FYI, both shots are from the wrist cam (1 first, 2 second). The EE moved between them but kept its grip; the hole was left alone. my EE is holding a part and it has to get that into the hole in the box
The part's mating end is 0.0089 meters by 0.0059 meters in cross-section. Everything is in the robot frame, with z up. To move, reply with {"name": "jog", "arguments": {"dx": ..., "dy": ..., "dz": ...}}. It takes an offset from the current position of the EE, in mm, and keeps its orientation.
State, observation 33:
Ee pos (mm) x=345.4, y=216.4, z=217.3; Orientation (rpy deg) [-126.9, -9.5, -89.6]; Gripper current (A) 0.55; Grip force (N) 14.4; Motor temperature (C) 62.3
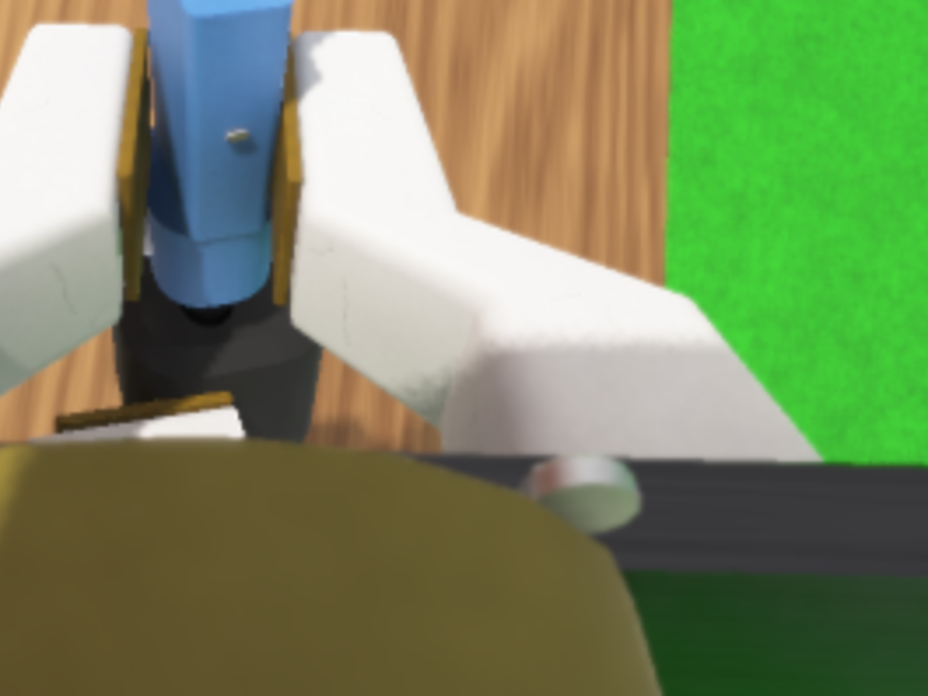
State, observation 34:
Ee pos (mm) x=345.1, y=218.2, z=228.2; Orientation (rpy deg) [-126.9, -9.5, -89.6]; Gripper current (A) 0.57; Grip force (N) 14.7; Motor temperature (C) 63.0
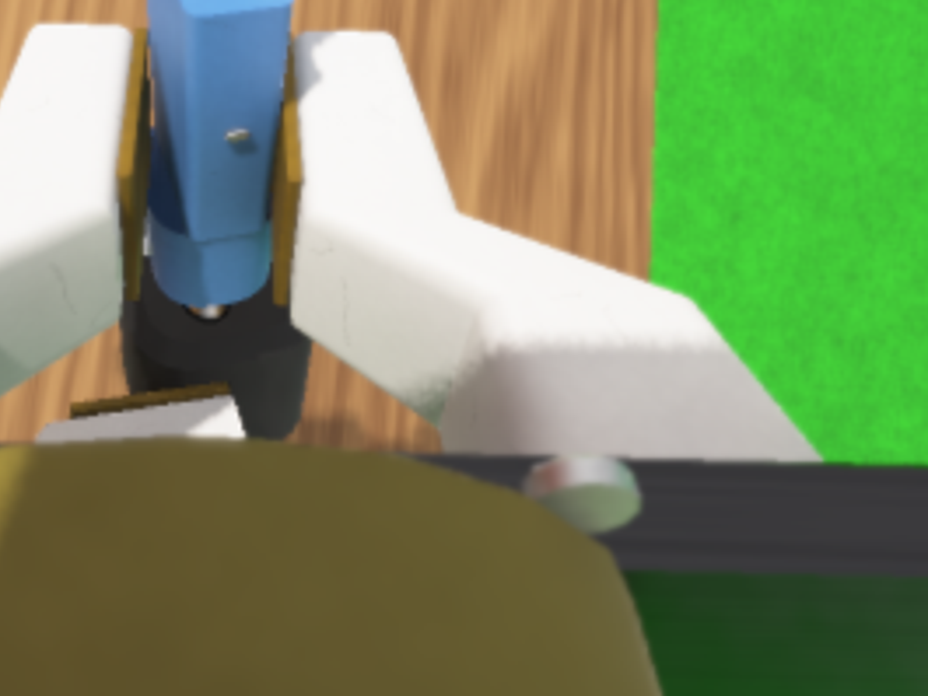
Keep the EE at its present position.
{"name": "jog", "arguments": {"dx": 0.0, "dy": 0.0, "dz": 0.0}}
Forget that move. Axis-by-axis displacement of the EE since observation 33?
x=-0.3, y=1.8, z=10.9
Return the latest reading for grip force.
14.7 N
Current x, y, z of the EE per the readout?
x=345.1, y=218.2, z=228.2
